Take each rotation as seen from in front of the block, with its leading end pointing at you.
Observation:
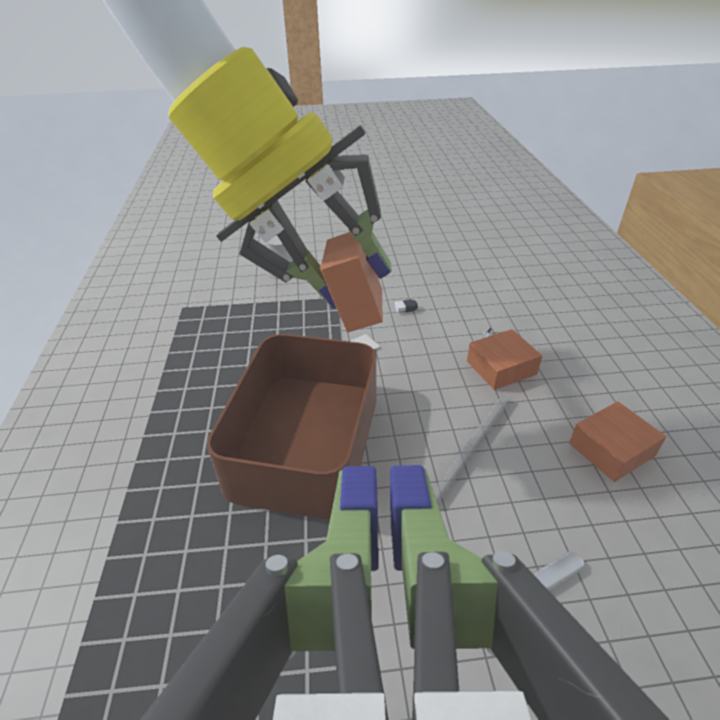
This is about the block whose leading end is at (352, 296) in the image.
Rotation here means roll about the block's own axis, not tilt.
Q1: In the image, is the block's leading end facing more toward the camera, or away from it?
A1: toward
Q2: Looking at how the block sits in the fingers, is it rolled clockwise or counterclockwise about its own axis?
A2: clockwise
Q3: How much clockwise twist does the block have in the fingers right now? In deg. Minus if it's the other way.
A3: 15.6
